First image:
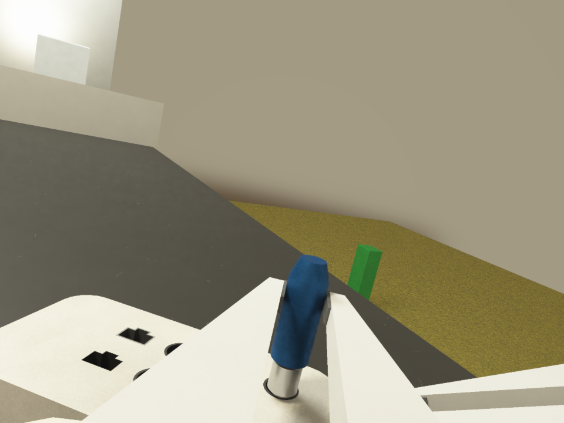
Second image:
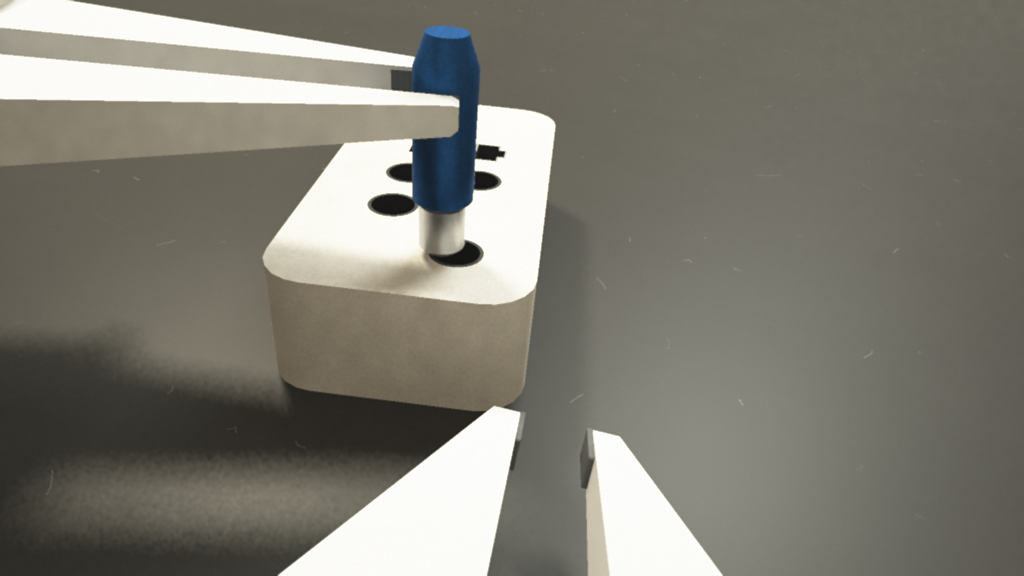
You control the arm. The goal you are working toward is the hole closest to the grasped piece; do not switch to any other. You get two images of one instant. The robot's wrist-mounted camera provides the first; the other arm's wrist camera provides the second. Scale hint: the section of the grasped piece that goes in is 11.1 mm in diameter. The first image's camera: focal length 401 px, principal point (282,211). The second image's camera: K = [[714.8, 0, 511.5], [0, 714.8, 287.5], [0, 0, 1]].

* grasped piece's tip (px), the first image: (281,391)
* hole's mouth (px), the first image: (281,387)
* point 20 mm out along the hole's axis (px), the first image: (293,339)
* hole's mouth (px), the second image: (456,252)
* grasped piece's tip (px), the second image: (441,248)
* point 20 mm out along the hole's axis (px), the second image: (459,178)
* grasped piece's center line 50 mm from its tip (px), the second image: (447,39)
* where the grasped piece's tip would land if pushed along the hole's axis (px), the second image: (441,252)
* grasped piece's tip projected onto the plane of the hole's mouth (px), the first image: (280,393)
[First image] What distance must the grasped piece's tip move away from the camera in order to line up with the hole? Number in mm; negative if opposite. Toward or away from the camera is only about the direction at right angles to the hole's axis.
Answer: 3.7
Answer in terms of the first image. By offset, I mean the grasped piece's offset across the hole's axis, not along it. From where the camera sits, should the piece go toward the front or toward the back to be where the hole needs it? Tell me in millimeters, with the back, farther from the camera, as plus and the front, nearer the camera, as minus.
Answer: +3.7 mm
